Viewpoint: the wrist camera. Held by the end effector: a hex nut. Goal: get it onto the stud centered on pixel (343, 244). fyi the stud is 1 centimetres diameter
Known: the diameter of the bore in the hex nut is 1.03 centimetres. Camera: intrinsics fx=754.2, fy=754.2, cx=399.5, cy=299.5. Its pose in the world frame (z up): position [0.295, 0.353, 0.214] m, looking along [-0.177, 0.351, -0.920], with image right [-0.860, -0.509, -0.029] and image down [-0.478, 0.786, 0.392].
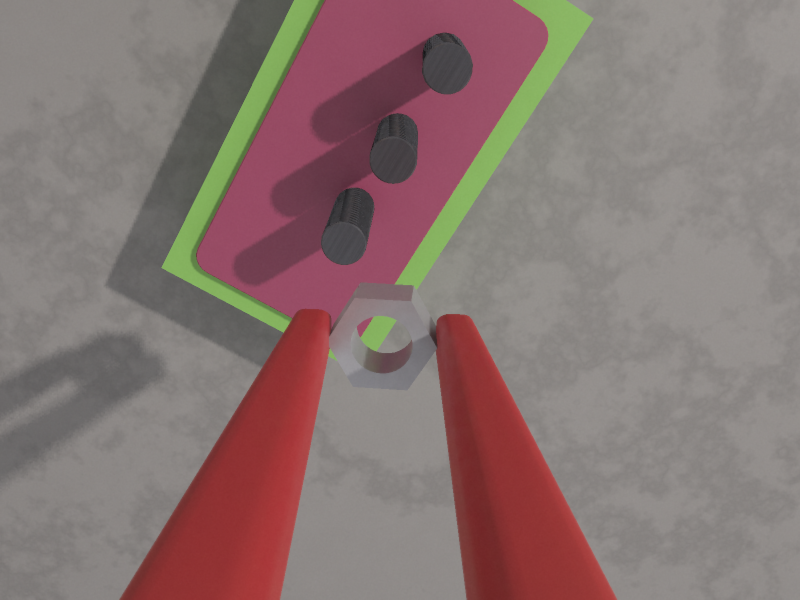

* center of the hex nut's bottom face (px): x=385, y=326
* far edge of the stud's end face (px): x=339, y=265
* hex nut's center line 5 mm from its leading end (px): x=383, y=337
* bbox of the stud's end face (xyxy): [320, 222, 365, 265]
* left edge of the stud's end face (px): x=321, y=239
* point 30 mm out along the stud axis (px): x=326, y=299
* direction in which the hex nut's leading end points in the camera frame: [0.07, -0.33, 0.94]
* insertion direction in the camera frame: [0.03, -0.39, 0.92]
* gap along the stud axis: 30.1 mm
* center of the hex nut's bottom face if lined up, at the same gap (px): x=326, y=300
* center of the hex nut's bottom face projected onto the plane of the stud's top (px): x=392, y=266
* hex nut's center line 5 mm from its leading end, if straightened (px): x=384, y=338
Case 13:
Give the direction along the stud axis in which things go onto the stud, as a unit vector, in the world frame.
[0.00, 0.00, -1.00]
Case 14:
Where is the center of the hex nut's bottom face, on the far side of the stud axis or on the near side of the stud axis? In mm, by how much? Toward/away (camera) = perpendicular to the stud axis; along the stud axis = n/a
far side, 2.7 mm
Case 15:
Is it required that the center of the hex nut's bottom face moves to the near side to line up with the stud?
yes
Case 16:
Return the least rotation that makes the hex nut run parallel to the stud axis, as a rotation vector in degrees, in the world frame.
[-2, -4, 0]
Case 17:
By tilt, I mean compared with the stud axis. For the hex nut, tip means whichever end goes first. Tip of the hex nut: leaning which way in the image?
Right
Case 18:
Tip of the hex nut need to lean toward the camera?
Yes
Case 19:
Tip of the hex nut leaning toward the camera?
No
